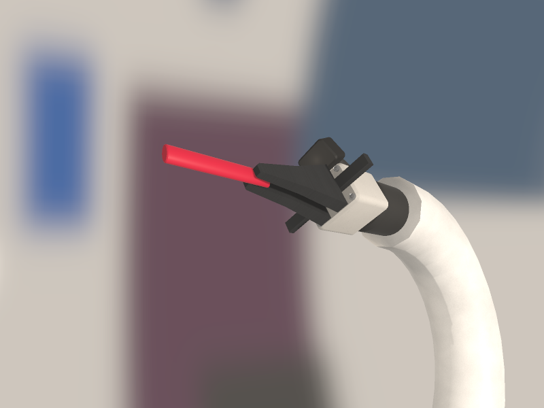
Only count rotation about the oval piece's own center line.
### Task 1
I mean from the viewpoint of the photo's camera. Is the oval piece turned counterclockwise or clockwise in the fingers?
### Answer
Clockwise

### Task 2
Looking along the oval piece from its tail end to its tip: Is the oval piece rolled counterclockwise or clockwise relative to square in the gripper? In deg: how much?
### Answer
Counterclockwise, 21°

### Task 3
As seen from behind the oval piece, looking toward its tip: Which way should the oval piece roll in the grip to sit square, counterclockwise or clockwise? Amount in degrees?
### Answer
Clockwise, 21°

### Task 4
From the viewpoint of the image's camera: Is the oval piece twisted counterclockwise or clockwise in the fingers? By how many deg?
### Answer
Clockwise, 21°
